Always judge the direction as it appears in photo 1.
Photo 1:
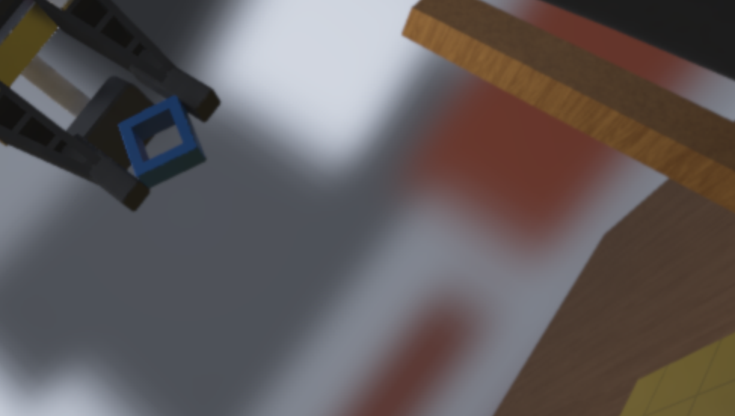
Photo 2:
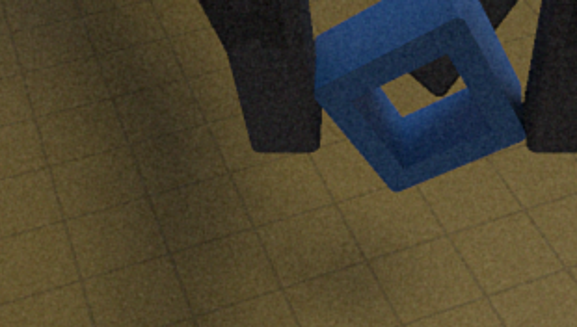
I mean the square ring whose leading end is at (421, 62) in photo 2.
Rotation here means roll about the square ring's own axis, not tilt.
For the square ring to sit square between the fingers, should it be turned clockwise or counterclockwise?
counterclockwise
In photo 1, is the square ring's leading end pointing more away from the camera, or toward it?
toward
